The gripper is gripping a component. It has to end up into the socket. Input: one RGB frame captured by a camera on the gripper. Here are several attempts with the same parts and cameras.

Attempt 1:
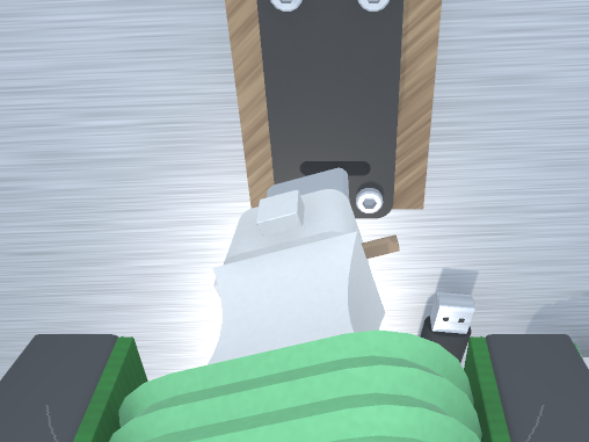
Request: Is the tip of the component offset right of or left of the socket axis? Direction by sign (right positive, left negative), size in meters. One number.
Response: -0.0051
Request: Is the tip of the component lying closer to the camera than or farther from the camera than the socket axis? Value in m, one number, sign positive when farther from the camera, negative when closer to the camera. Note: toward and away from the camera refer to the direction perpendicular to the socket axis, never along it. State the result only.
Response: -0.0115
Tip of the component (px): (307, 182)

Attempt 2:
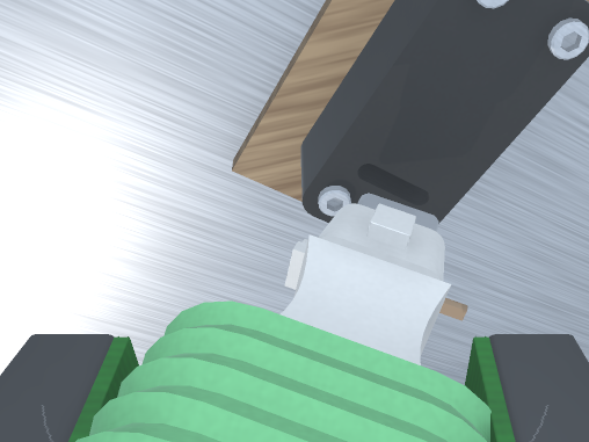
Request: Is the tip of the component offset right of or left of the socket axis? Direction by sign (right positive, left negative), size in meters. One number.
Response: -0.0001
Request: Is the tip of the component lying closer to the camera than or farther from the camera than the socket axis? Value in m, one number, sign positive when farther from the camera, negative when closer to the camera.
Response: -0.0001
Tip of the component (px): (399, 209)

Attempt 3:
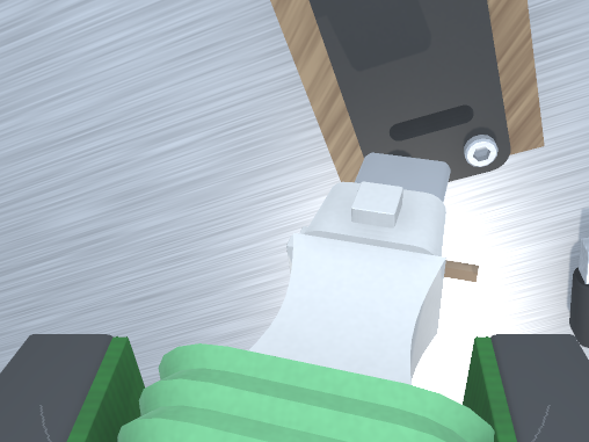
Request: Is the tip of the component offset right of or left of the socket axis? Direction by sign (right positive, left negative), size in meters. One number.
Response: -0.0052
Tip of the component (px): (407, 163)

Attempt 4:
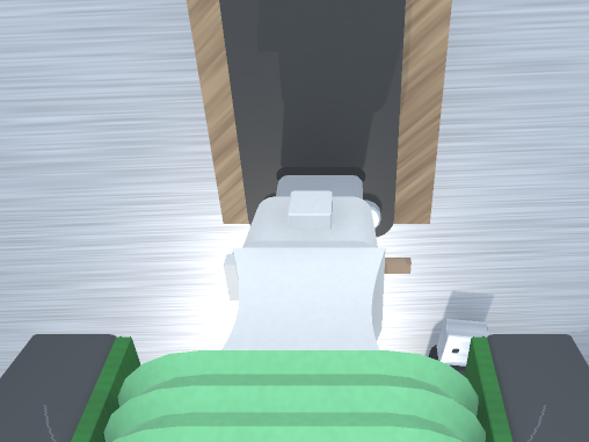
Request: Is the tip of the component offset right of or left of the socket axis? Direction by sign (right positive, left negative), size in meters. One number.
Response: 0.0000
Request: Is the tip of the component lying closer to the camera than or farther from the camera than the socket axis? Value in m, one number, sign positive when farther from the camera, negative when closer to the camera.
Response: 0.0000
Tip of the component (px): (320, 181)
